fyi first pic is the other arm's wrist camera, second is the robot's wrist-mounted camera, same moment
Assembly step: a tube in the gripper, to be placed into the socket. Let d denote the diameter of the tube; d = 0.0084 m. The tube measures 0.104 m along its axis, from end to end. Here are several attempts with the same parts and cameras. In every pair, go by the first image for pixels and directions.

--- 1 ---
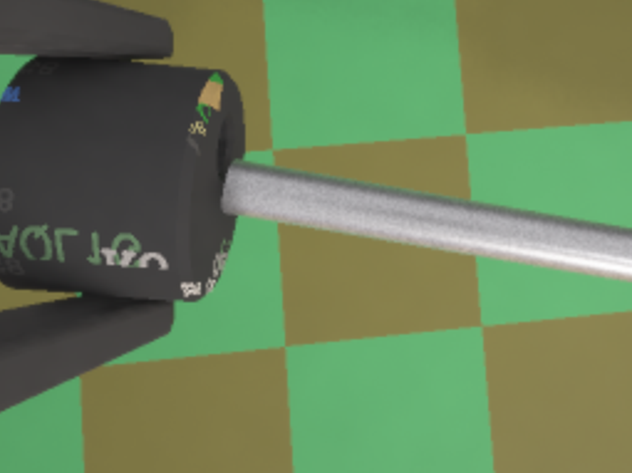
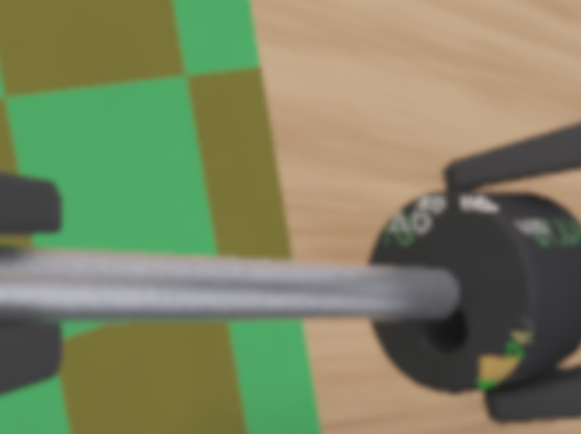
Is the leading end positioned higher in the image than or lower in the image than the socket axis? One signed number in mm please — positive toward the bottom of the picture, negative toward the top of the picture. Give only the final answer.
+5.9
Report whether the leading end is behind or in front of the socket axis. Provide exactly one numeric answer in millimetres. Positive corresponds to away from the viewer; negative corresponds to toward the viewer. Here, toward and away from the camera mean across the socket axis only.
-0.2
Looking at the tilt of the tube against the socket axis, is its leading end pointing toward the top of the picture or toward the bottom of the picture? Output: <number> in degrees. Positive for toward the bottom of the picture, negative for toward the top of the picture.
-5.0
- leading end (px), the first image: (230, 185)

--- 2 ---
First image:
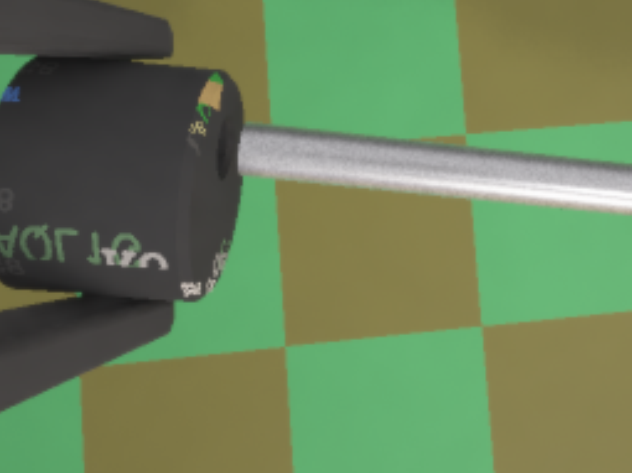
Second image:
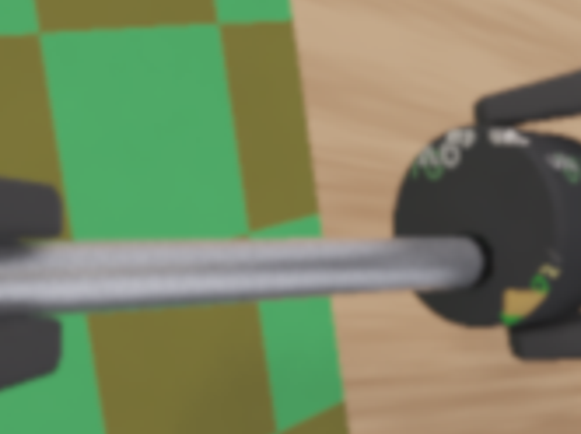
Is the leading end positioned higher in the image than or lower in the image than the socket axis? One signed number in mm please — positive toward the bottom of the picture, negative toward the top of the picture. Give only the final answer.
+0.1
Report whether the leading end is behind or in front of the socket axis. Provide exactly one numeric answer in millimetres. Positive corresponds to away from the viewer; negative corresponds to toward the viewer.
0.0
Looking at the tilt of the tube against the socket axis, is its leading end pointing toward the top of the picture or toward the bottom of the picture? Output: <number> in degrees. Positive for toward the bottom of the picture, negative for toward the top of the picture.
-1.0
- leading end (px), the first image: (244, 148)

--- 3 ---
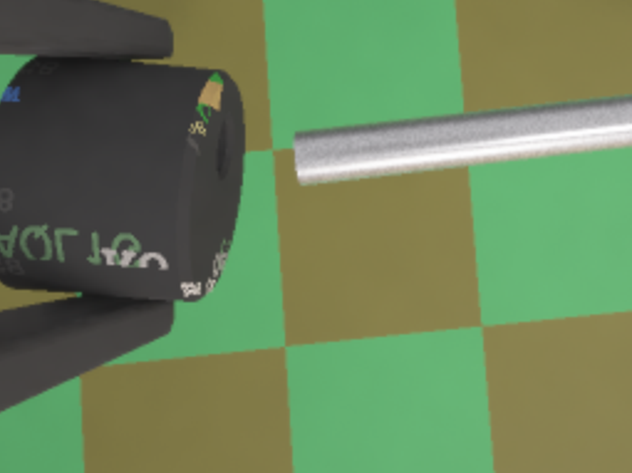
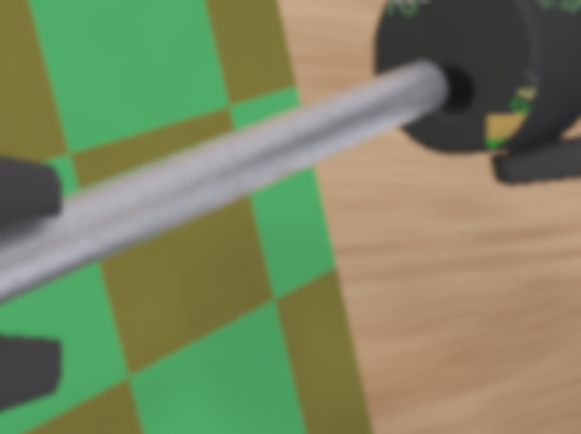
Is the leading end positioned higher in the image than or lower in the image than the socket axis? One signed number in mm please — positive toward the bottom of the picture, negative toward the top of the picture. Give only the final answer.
+0.8
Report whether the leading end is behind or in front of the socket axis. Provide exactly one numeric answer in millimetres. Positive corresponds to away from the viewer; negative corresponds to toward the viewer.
-2.3
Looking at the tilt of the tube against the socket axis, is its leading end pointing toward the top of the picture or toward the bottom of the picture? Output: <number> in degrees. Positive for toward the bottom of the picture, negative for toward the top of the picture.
+11.7
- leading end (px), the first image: (298, 158)

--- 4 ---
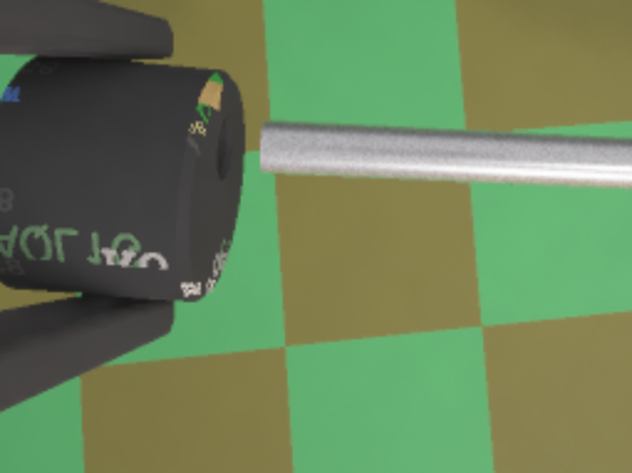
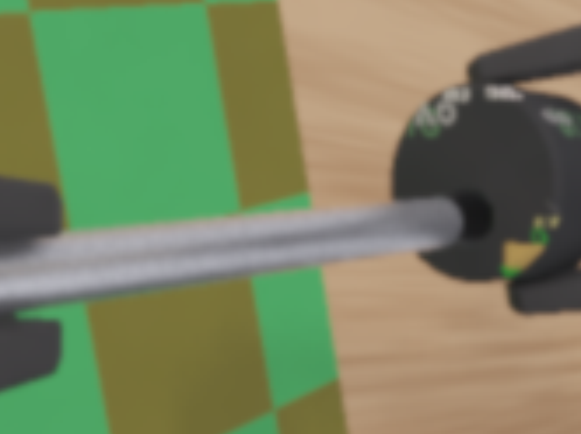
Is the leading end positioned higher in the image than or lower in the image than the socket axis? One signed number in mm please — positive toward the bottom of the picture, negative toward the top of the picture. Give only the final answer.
-0.6
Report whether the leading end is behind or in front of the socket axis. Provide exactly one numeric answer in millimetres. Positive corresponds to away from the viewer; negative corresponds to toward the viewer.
+2.2
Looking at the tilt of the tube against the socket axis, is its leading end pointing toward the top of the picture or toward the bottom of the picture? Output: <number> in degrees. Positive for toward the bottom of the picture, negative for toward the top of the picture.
+2.5
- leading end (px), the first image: (265, 146)

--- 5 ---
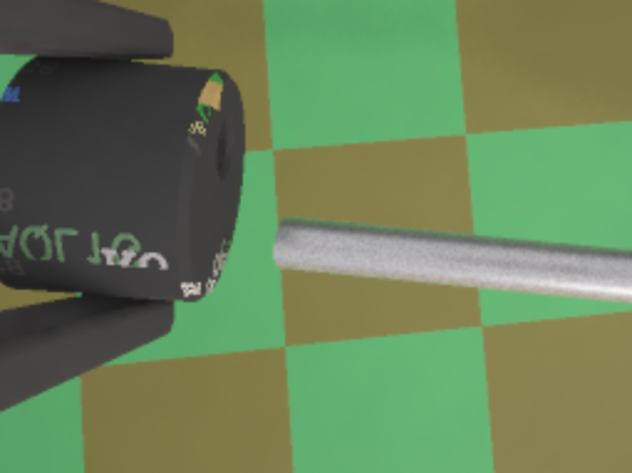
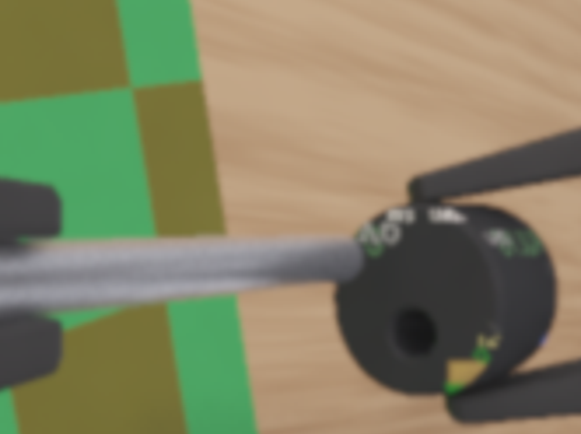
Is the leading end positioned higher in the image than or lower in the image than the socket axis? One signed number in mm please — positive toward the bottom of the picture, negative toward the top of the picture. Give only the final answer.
+14.2
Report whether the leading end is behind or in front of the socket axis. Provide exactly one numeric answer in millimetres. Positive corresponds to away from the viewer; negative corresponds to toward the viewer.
+8.8
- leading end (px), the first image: (282, 241)

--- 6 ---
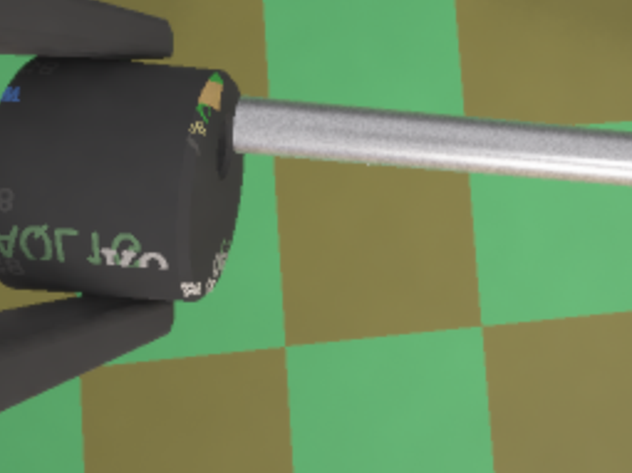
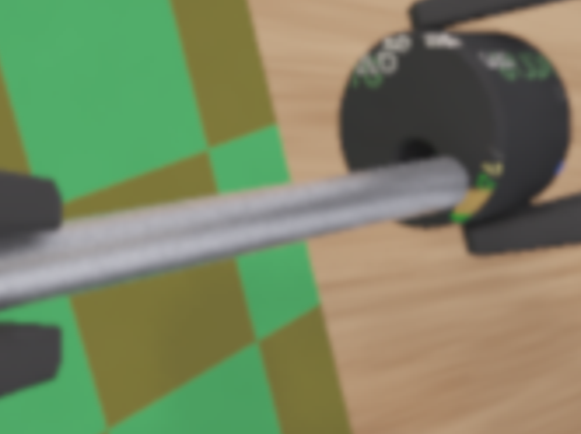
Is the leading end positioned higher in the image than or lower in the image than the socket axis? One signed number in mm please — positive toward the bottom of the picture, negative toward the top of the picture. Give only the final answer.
-3.5
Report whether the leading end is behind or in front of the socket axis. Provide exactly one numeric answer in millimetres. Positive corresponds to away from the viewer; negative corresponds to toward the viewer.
-8.2
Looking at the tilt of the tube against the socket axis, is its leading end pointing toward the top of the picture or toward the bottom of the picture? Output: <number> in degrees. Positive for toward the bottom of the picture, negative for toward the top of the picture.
+0.1
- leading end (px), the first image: (239, 124)
